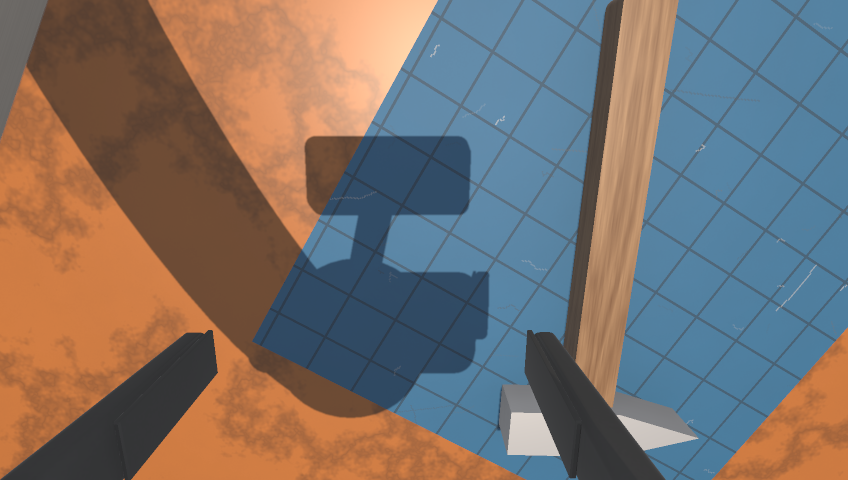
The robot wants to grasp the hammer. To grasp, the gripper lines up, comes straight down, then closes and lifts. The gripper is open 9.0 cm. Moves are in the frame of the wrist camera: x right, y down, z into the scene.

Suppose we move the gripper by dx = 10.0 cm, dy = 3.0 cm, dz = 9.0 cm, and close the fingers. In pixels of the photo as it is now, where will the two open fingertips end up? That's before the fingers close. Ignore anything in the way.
(504, 366) and (687, 365)

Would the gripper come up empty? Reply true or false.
false

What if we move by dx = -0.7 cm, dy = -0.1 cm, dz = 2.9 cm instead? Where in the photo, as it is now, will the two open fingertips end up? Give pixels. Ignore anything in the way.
(235, 326) and (488, 326)

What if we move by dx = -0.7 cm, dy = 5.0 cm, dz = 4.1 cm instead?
(246, 455) and (481, 454)

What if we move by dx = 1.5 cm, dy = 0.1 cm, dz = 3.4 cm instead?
(299, 330) and (545, 330)

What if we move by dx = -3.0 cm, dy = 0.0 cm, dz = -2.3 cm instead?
(46, 375) and (424, 375)
